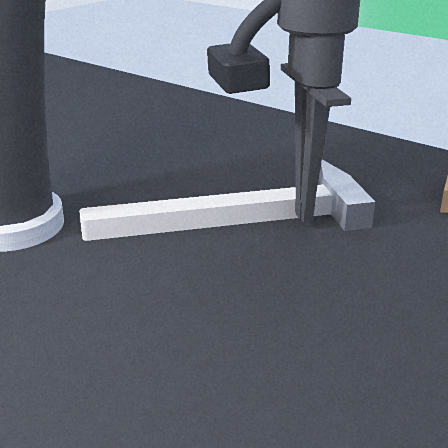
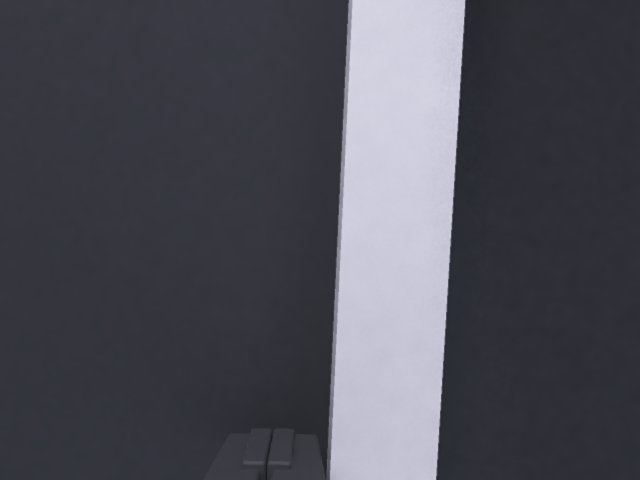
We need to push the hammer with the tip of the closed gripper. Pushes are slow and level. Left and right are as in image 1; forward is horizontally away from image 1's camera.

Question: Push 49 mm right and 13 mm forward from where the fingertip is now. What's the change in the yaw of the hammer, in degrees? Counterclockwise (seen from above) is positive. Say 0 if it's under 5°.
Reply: 21
